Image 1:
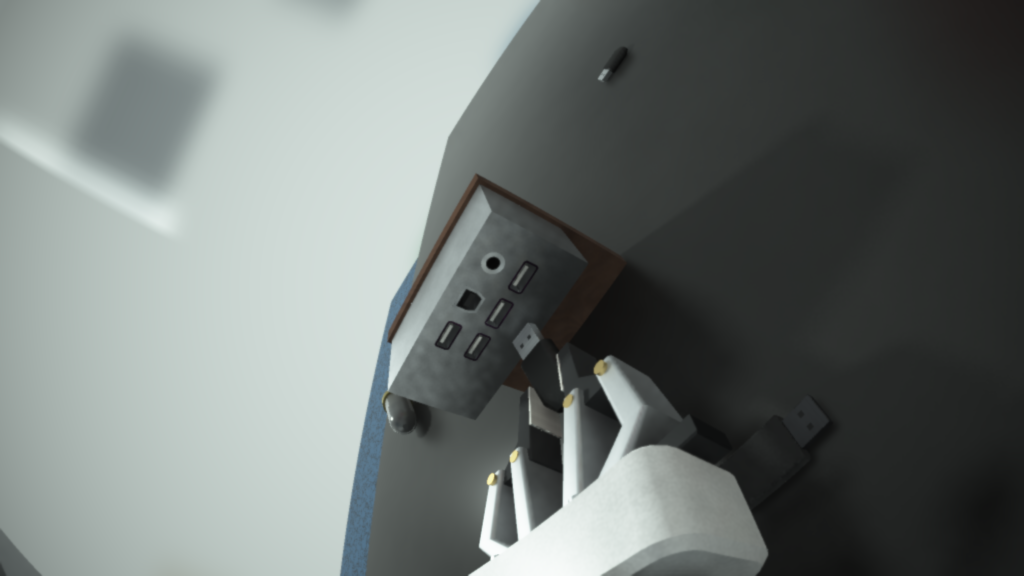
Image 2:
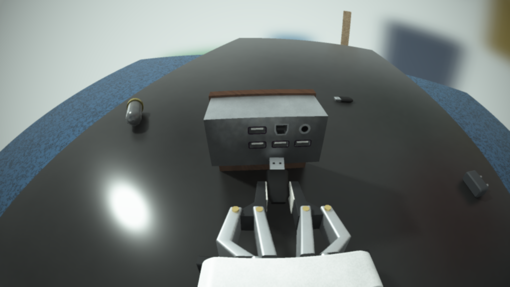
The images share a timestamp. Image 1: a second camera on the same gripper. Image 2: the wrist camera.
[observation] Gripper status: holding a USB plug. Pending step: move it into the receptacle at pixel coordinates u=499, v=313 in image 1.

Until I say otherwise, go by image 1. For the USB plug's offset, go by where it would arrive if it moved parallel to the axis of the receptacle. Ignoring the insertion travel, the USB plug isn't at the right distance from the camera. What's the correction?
Bring it closer to the camera.
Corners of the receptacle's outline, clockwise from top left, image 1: (501, 299), (512, 304), (496, 327), (486, 323)
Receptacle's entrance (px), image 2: (280, 144)
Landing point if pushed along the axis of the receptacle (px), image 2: (276, 157)
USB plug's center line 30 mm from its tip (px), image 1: (556, 385)
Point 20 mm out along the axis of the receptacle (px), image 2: (284, 160)
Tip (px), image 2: (276, 158)
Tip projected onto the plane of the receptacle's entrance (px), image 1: (522, 330)
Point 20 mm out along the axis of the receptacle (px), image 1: (507, 341)
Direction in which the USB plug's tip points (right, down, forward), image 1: [-0.41, -0.61, 0.67]
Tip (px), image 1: (523, 333)
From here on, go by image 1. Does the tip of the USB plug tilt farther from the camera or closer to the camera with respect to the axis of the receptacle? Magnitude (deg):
Closer, 16.1°
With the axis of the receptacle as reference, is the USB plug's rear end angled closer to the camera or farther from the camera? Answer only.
Farther
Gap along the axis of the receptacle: 2.0 mm
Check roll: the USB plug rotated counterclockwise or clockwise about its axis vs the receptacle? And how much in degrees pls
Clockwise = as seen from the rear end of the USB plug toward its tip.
Clockwise, 0.9°
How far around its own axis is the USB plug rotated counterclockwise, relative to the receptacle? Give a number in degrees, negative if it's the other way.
-0.9
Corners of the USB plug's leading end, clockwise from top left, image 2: (269, 157), (283, 157), (283, 160), (269, 160)
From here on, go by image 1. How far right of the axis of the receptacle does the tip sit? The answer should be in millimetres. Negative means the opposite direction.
+7.2
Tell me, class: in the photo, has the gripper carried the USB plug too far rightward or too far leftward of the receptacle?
It has carried it too far rightward.
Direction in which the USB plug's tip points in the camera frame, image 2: [0.01, -0.82, 0.58]
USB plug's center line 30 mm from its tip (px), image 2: (278, 191)
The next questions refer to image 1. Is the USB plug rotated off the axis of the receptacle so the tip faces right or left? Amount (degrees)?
Left, 10.4°
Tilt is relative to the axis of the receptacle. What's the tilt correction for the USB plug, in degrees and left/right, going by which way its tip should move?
10.4° right
